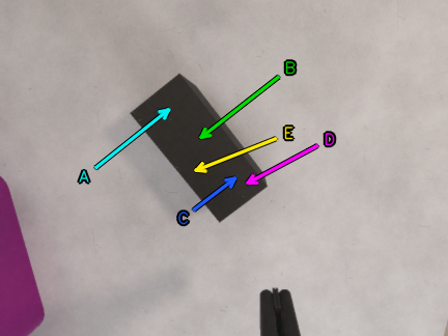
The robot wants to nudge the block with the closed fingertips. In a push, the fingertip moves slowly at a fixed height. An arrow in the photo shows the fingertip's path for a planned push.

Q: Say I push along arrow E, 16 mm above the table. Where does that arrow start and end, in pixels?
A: From [275, 138] to [196, 170]

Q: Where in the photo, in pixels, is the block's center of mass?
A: [206, 147]

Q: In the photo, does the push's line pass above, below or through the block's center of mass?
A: Below it

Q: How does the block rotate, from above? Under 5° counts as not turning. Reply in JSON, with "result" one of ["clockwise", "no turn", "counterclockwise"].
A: {"result": "clockwise"}
